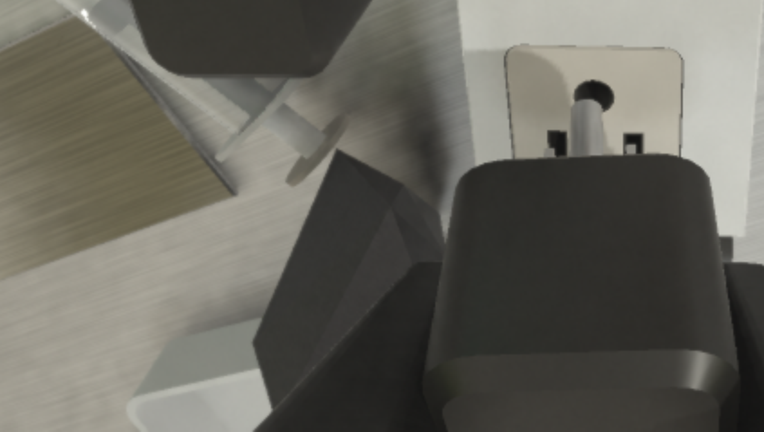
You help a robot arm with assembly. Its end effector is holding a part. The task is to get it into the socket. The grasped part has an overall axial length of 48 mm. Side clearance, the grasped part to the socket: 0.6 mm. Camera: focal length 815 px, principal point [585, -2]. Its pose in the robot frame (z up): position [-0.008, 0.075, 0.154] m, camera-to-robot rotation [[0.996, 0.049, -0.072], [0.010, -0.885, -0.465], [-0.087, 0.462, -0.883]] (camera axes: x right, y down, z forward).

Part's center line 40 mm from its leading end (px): [588, 392]
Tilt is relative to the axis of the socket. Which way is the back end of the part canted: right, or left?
It's canted right.
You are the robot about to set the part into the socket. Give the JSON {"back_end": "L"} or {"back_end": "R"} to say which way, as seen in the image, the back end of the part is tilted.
{"back_end": "R"}
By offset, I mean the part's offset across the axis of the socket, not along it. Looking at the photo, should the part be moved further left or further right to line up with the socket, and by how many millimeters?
Further right, 1 mm
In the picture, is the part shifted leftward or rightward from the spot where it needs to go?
It's shifted leftward.
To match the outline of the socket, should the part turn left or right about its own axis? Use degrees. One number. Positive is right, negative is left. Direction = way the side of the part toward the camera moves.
+2
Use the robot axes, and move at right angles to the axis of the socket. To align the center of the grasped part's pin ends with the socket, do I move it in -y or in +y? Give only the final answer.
-y
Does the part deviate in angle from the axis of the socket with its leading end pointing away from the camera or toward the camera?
Toward
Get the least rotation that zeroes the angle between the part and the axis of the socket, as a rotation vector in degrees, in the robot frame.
[-9, -5, 0]
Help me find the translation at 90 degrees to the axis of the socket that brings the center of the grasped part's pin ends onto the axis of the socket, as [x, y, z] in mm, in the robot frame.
[0.3, -4.4, 0.0]
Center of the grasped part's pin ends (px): [589, 135]
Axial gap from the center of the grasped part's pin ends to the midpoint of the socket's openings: 8 mm
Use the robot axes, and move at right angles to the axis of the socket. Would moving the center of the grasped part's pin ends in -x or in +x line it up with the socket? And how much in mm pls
0 mm
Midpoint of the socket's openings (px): [594, 126]
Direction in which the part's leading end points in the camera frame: [0.01, -0.60, 0.80]
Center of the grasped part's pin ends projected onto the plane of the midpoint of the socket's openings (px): [593, 104]
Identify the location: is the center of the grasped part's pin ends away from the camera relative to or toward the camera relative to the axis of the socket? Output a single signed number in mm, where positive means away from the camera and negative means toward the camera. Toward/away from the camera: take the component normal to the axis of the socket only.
-4
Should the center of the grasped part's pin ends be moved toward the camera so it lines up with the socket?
No
